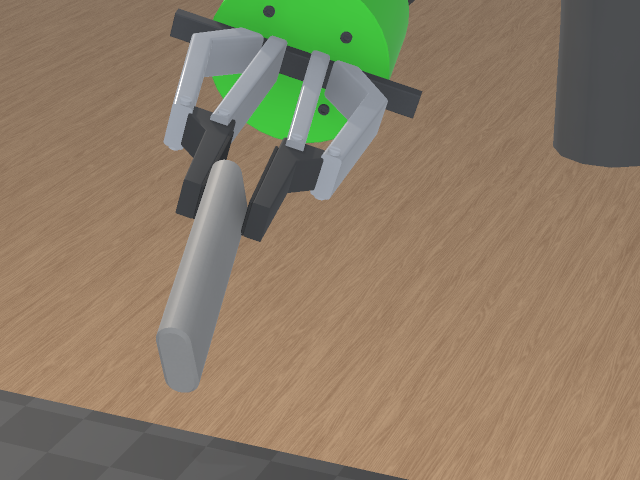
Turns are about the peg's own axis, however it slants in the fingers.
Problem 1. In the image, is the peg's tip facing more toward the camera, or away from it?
Toward
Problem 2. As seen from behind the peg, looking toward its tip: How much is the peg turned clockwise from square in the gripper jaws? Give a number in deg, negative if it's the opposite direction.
20
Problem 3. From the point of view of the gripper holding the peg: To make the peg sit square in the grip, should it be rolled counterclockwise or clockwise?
Counterclockwise
